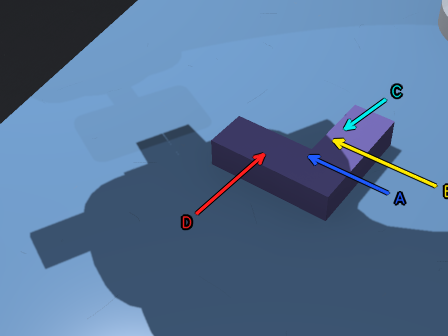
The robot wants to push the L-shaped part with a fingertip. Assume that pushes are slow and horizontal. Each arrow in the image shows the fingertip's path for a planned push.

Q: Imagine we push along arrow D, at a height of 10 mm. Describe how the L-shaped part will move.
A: It slides, and turns clockwise by about 25° (seen from above).
